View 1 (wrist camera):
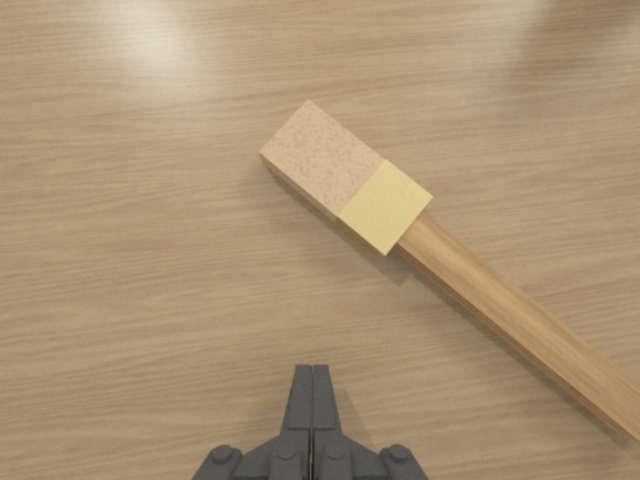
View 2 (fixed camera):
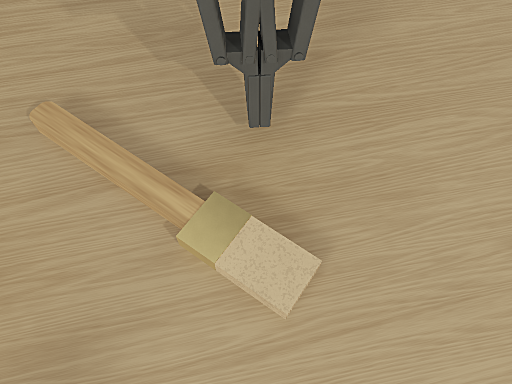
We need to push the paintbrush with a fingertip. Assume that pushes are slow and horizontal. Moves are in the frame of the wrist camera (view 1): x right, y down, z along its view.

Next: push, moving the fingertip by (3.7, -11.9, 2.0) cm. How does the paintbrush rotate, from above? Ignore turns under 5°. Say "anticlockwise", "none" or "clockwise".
clockwise

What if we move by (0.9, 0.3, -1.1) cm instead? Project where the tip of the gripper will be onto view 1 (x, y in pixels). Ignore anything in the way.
(335, 415)
